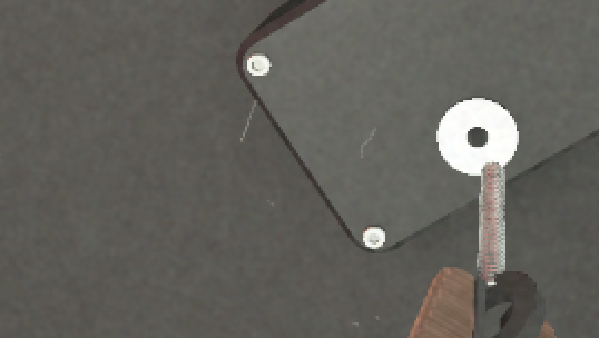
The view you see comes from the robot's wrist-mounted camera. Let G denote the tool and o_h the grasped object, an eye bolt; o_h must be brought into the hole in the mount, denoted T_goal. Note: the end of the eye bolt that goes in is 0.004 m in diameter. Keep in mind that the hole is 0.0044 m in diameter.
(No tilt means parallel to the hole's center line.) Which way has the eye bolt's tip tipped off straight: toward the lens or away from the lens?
Toward the lens, by 10°.

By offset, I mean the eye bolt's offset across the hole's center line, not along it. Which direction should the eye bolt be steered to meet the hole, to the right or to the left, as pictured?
It should be steered to the left.

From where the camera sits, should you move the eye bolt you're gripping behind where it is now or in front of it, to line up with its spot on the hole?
Behind

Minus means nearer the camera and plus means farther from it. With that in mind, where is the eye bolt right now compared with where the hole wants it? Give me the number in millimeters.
-3 mm

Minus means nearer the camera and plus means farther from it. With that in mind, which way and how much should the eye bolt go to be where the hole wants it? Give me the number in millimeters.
+3 mm
